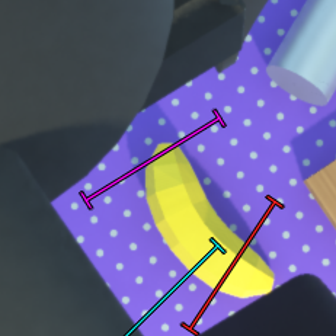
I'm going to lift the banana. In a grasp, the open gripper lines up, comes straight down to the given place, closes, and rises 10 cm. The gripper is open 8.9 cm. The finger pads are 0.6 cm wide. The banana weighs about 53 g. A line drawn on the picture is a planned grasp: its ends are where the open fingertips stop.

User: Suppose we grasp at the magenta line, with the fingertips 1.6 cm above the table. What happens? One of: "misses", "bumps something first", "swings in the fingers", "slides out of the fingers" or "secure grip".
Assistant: slides out of the fingers
